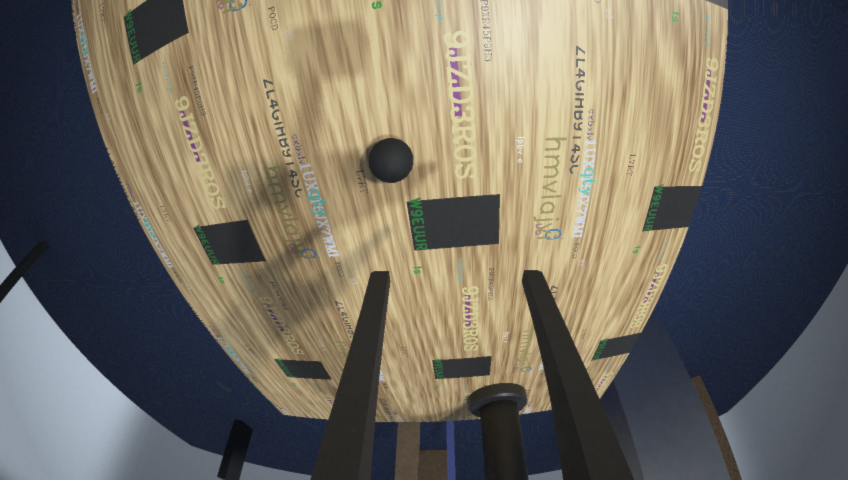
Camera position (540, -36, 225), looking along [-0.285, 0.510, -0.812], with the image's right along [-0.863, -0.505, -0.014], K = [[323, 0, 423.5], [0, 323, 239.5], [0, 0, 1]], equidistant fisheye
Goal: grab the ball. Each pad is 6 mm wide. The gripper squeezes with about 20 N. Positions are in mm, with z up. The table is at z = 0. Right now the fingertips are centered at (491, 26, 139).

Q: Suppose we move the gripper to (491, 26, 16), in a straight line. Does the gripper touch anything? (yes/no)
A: yes

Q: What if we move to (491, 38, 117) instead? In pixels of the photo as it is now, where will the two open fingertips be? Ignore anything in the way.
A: (382, 259) and (494, 259)

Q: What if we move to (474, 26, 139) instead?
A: (430, 294) and (553, 291)
